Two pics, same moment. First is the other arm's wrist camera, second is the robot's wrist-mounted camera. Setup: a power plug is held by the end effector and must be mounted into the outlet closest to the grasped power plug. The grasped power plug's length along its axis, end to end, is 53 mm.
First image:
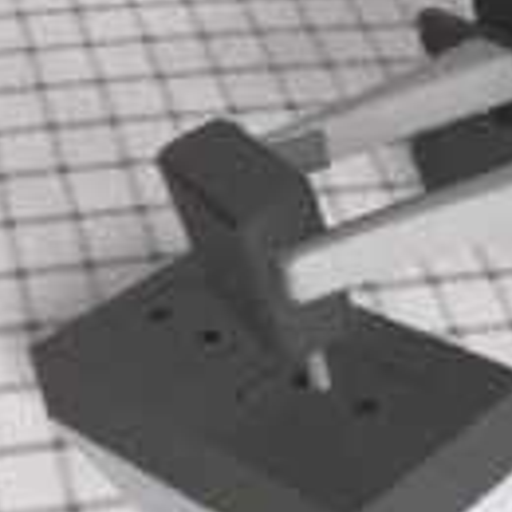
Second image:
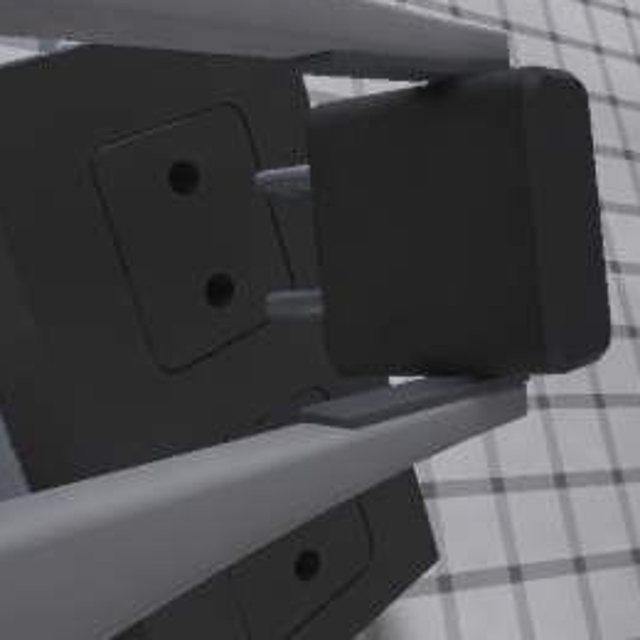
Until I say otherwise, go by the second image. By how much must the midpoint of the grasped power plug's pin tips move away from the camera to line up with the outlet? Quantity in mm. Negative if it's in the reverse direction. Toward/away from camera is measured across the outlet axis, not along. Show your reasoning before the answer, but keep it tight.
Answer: The second image: tip at [266, 246], outlet at [202, 234]
The first image: tip at [300, 363], outlet at [332, 392]
Let g be the gap along the axis, d the offset away from the second image's camera, and s the offset downward in the second image
s ≈ 2.0 mm
In the second image it looks 9.8 mm out along the axis: 0.58 g + 0.81 d - 0.01 s = 9.8
In the first image it looks 7.2 mm out along the axis: 0.82 g - 0.21 d + 0.53 s = 7.2
Solving: g = 9.0 mm, d = 5.7 mm
So: -5.7

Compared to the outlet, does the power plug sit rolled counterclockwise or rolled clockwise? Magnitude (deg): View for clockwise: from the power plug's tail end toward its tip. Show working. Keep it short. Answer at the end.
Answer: Across its tip, its midline runs from [260, 172] to [273, 320]
Matched to the outlet, that would run from [245, 175] to [287, 314]
So it's rolled about 17° clockwise
So: clockwise, 17°

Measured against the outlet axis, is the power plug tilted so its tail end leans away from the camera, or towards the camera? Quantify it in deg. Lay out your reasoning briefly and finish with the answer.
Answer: If it were straight, the power plug would be seen about 39° from end-on
It's seen about 48° from end-on
Its tail end leans 48 - 39 = 9° away from the camera, so its tip points towards the camera
So: away, 9°
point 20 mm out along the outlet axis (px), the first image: [321, 315]
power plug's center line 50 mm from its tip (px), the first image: [232, 177]
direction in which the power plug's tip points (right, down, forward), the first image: [0.36, 0.67, 0.64]
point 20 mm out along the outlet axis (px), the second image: [284, 232]
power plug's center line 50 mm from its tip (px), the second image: [553, 218]
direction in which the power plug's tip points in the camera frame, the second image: [-0.85, 0.10, 0.51]
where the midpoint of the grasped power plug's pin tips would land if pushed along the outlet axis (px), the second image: [231, 246]
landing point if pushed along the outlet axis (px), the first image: [306, 396]

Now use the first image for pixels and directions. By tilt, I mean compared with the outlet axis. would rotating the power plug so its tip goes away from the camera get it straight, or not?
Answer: no

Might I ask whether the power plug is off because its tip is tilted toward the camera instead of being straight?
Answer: No
